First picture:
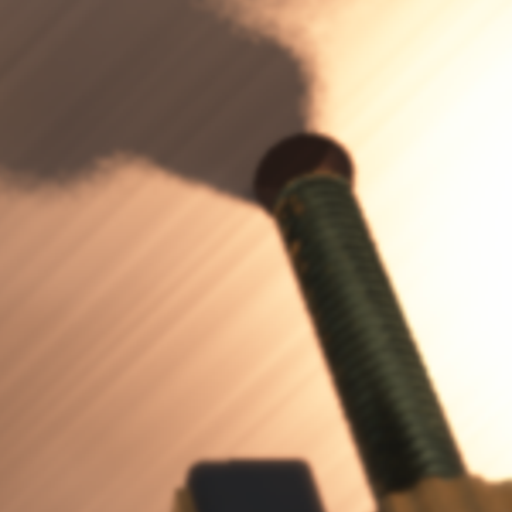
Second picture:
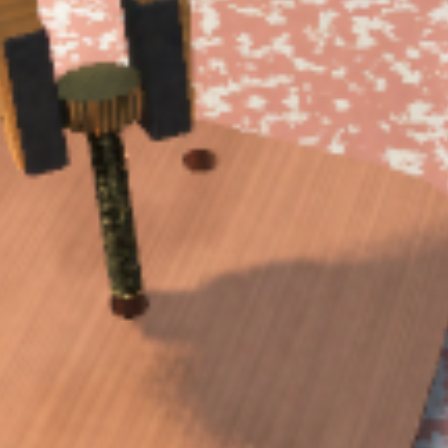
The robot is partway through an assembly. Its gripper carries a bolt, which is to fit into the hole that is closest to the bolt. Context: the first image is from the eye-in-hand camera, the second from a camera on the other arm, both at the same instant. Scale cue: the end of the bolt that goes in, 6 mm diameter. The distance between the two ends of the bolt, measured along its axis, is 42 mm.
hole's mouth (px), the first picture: [305, 180]
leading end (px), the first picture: [314, 205]
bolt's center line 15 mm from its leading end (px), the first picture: [367, 343]
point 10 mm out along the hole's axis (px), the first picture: [341, 235]
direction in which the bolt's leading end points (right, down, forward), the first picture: [0.00, -0.60, 0.80]
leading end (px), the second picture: [127, 290]
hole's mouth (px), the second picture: [128, 303]
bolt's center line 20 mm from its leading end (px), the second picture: [113, 194]
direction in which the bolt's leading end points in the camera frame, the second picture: [0.14, 0.75, 0.65]
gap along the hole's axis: 3 mm
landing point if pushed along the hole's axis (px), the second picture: [127, 300]
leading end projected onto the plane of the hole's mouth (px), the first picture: [304, 190]
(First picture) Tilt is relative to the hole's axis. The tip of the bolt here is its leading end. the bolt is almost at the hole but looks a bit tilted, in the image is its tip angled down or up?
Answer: its tip is angled up.
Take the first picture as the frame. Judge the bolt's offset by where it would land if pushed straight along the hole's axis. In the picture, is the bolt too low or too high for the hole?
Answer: It's too low in the picture.
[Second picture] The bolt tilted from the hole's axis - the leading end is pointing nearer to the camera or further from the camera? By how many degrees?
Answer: 13.0 degrees nearer
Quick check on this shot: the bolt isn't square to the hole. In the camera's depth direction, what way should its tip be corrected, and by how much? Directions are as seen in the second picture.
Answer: Away from the camera, 13.0°
